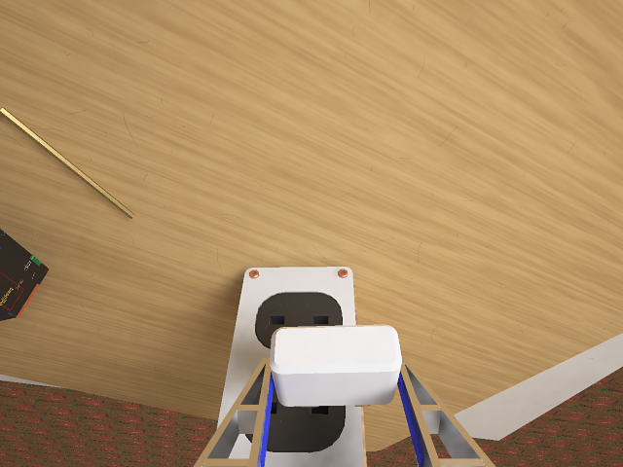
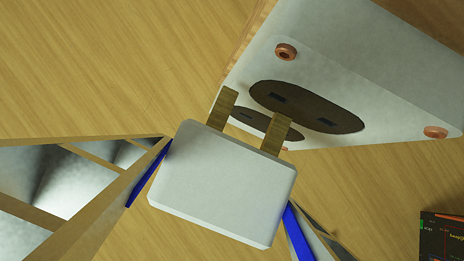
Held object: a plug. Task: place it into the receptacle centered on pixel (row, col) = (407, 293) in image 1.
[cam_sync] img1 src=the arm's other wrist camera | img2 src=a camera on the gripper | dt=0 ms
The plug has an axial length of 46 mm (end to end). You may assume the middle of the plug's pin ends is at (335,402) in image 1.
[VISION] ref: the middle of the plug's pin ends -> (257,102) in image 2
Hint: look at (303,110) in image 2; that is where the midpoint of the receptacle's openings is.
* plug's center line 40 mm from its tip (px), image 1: (334,354)
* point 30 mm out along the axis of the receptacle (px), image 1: (287,375)
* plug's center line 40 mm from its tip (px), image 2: (214,205)
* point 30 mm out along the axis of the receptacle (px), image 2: (275,184)
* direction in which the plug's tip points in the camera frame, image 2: [0.39, -0.90, 0.19]
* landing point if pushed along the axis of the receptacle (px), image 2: (262,90)
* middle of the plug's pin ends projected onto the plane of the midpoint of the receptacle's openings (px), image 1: (335,407)
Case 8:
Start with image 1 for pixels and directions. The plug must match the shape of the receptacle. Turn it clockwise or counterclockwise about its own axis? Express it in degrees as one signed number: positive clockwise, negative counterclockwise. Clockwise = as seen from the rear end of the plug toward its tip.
2
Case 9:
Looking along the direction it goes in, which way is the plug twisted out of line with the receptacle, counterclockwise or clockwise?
It's twisted 2° counterclockwise out of line.
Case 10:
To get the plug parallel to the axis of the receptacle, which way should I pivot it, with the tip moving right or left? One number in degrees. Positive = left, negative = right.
0
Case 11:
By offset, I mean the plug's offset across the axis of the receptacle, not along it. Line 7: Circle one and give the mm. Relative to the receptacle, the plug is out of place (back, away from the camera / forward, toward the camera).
Forward, toward the camera, 2 mm
